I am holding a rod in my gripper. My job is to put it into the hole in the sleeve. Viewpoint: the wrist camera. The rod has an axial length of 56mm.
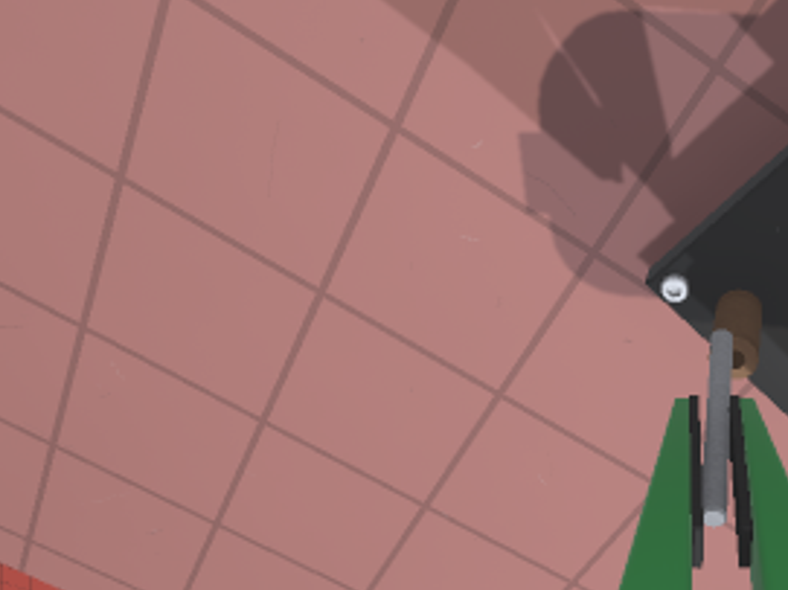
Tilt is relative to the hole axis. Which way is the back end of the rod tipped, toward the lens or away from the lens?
Away from the lens
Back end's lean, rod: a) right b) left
a
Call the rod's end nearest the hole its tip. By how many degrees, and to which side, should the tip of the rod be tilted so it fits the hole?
3° to the right
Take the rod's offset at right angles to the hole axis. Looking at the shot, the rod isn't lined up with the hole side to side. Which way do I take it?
Right
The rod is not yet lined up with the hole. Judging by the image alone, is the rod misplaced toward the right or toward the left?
Toward the left
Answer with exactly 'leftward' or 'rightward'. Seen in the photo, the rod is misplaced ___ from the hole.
leftward
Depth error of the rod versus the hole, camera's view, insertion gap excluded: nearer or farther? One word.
nearer
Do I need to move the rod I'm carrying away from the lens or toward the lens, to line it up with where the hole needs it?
I need to move it away from the lens.
